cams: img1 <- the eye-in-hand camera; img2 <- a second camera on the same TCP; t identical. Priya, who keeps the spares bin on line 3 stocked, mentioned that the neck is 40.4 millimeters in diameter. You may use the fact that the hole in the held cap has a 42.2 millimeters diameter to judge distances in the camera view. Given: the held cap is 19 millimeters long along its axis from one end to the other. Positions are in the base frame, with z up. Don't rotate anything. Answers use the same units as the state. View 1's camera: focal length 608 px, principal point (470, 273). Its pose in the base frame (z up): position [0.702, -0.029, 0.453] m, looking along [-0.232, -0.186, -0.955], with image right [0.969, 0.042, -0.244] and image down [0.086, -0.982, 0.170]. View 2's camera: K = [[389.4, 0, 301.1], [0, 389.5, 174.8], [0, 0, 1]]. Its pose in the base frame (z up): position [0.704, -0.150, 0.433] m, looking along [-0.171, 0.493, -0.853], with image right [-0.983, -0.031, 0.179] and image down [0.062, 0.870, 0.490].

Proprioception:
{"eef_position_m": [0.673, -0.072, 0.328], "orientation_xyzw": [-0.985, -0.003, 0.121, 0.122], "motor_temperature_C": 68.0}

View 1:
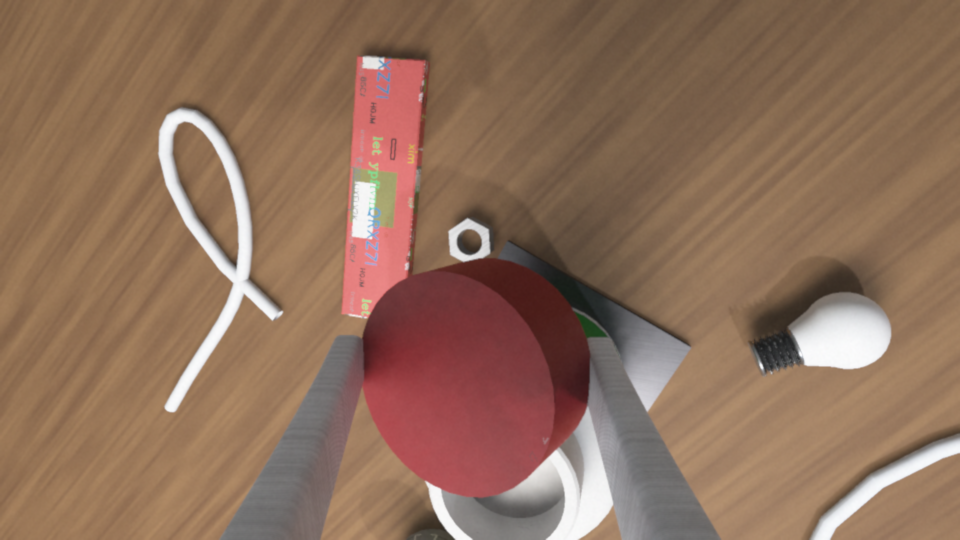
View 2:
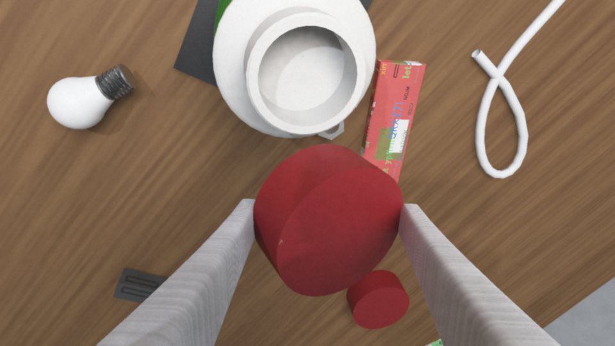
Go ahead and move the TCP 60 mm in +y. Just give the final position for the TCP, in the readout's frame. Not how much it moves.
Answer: [0.673, -0.012, 0.328]
